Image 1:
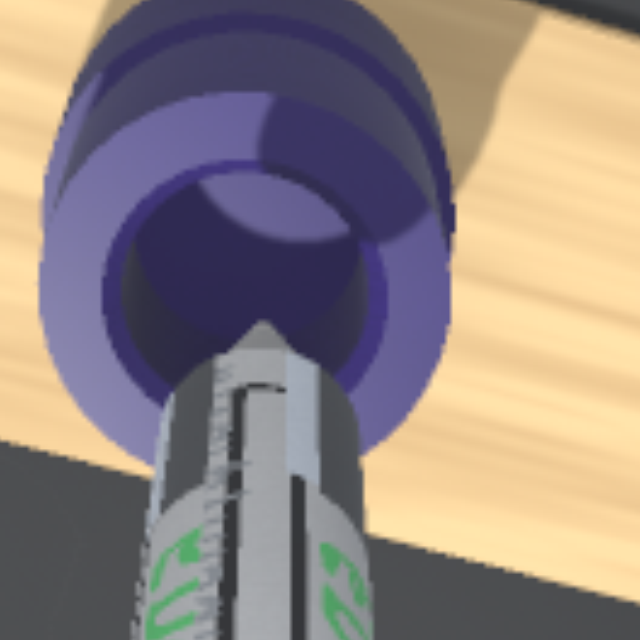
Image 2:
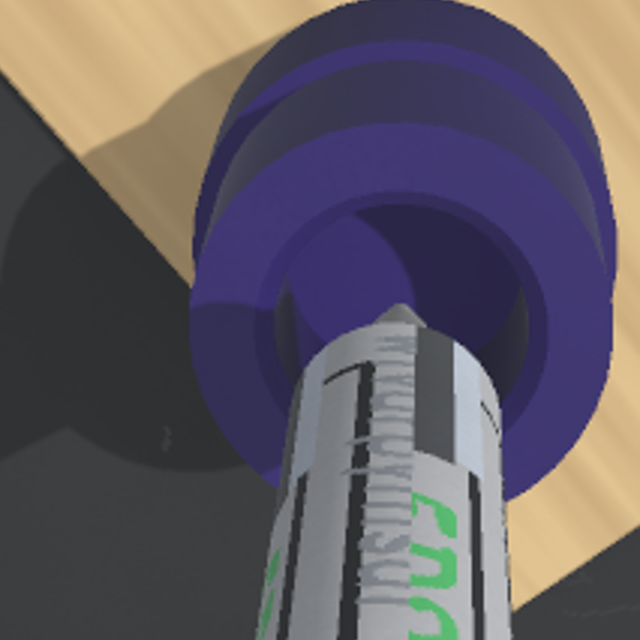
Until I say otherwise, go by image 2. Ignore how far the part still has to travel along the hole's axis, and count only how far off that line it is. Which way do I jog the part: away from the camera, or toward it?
away
